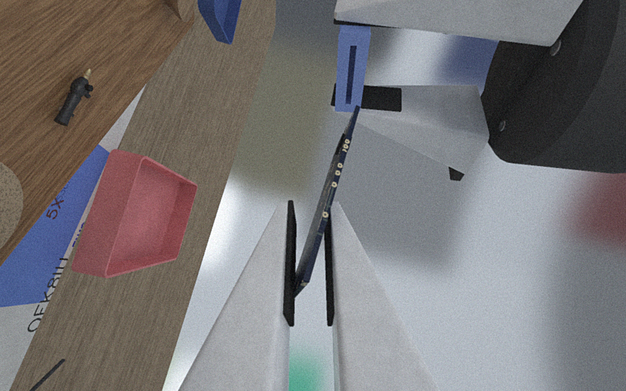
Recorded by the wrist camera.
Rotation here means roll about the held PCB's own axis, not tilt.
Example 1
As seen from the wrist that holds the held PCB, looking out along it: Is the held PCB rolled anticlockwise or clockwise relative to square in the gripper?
clockwise
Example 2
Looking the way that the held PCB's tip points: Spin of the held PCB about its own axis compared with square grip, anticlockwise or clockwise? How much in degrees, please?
15° clockwise
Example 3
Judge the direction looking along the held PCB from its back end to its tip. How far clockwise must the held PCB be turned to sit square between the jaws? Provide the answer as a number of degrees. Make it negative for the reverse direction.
-15
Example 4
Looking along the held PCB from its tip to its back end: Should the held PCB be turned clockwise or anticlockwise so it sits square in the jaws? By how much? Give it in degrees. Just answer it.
15° clockwise
